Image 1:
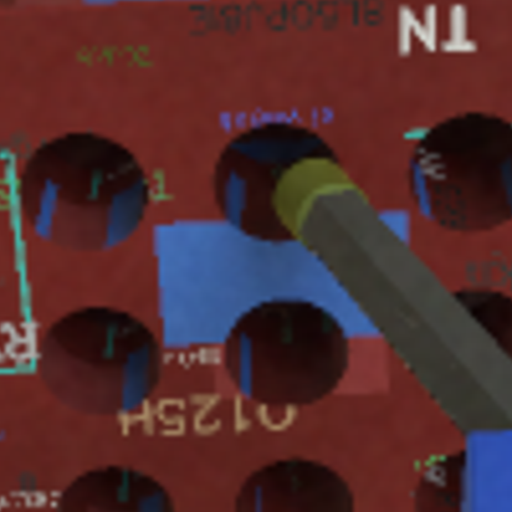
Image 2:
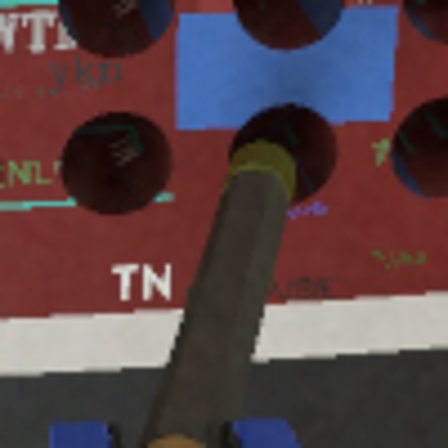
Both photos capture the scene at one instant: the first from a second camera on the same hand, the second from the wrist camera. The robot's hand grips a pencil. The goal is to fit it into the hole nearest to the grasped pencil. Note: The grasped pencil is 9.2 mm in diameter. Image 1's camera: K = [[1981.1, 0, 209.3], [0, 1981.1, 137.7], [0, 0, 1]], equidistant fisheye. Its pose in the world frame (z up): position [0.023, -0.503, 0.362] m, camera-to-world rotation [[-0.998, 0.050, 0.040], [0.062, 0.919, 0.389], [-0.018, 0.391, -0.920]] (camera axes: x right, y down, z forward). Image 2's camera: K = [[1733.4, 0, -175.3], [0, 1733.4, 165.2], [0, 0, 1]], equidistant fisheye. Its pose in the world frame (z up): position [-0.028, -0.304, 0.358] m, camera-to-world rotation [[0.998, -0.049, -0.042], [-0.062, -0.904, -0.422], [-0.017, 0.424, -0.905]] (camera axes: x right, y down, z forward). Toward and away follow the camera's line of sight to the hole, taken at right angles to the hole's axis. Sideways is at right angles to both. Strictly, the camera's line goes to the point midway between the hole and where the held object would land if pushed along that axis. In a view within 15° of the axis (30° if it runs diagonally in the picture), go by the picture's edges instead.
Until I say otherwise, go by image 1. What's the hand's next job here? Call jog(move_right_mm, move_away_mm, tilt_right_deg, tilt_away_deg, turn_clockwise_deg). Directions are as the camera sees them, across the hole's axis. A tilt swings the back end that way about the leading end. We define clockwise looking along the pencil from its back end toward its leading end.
jog(-3.5, 0.3, -18, -1, 0)
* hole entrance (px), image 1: [278, 183]
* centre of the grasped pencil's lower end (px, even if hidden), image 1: [308, 191]
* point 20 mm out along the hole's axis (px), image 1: [280, 258]
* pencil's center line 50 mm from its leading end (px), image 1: [485, 395]
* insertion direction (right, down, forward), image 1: [0.02, -0.39, 0.92]
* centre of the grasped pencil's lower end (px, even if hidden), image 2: [263, 170]
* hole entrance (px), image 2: [283, 156]
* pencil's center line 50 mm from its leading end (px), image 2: [212, 352]
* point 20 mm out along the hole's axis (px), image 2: [317, 222]
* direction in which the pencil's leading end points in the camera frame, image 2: [0.33, -0.40, 0.85]
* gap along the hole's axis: 3.4 mm
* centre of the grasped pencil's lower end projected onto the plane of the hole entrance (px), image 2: [258, 159]
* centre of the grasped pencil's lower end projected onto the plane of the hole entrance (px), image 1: [307, 179]
